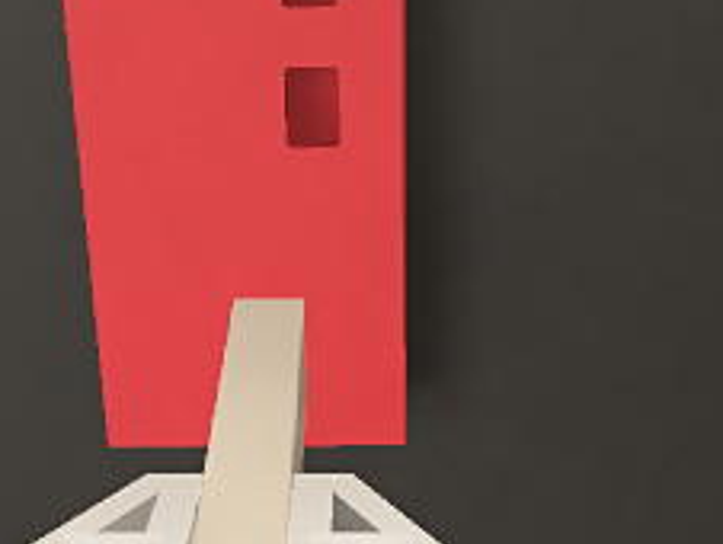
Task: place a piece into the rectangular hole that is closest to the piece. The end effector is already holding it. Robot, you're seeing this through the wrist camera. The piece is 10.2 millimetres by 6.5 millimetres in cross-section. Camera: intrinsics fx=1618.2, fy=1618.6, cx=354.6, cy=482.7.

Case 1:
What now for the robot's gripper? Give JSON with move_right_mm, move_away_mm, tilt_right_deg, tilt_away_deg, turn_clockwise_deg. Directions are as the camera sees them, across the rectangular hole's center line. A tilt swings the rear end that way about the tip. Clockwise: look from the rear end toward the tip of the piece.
{"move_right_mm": 0.1, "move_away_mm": 0.4, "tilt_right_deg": -1, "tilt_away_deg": 0, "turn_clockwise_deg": -1}

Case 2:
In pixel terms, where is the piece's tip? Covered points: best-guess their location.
(271, 347)

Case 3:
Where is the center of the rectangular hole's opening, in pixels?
(312, 107)

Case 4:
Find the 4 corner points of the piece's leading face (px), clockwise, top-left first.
(238, 300), (301, 300), (302, 394), (242, 394)

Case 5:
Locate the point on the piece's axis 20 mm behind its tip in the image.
(259, 446)

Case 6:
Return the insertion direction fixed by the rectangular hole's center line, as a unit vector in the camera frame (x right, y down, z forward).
[0.02, -0.48, 0.88]

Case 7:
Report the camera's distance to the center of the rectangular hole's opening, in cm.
22.8 cm

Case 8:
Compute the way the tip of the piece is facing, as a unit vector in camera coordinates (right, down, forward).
[0.00, -0.47, 0.88]

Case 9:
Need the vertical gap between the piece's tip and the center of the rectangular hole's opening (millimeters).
83.0

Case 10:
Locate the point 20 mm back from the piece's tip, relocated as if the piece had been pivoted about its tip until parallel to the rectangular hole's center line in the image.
(254, 446)

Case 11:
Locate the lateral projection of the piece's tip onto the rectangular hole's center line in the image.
(271, 352)

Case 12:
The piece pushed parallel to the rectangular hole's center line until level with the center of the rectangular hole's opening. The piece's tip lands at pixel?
(312, 104)

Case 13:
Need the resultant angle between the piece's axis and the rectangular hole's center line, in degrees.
1.3
